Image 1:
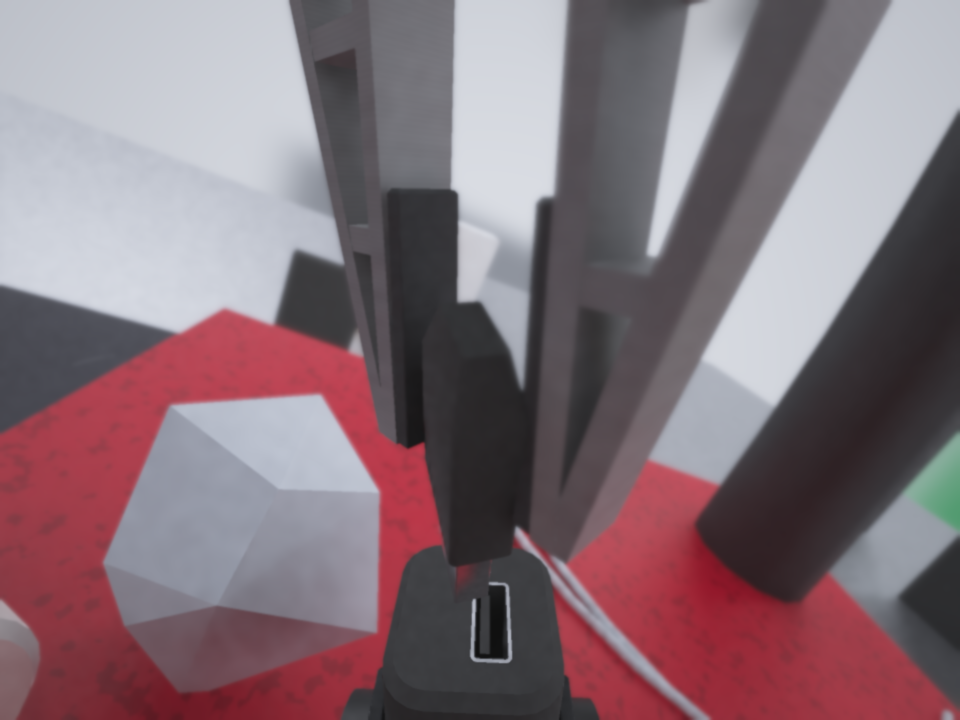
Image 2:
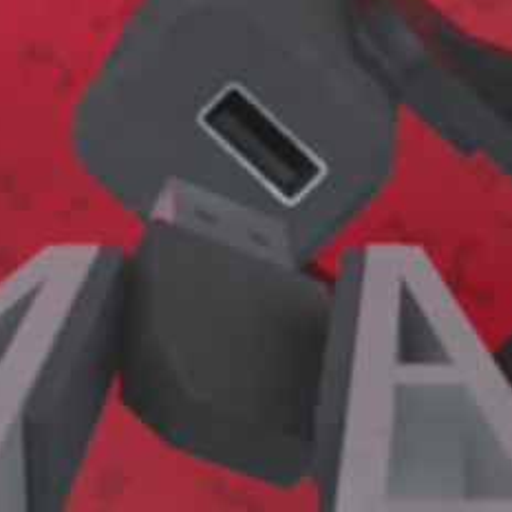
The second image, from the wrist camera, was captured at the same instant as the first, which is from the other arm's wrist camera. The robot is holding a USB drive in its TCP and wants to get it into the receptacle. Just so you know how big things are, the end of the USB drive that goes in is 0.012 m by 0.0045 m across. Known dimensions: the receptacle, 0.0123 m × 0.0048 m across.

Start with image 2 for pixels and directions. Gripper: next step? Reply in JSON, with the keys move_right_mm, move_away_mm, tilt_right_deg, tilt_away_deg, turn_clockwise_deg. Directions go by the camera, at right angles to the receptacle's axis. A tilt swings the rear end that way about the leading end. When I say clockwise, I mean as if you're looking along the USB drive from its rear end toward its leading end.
{"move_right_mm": 1.9, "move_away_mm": -4.2, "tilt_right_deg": -11, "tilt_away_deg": -4, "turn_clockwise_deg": 17}

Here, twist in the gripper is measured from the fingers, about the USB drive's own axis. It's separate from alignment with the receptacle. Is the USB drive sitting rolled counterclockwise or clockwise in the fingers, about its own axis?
clockwise

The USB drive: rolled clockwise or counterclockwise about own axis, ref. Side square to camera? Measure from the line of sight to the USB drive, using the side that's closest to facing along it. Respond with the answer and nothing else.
clockwise
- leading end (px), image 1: (461, 559)
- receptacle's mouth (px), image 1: (491, 619)
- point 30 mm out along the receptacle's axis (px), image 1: (500, 445)
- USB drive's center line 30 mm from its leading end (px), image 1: (469, 385)
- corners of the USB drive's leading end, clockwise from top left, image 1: (437, 526), (466, 521), (488, 596), (454, 604)
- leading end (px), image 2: (217, 218)
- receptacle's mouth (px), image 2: (262, 144)
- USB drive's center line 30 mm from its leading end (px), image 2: (235, 394)
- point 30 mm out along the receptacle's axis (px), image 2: (228, 259)
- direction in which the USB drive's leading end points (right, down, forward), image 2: [-0.16, -0.34, 0.93]
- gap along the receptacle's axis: 11 mm
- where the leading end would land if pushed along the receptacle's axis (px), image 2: (231, 177)
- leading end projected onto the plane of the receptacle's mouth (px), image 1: (460, 618)

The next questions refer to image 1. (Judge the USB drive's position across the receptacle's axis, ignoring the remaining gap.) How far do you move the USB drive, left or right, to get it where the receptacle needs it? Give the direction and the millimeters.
5 mm right

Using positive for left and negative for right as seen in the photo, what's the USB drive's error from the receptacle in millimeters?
+5 mm
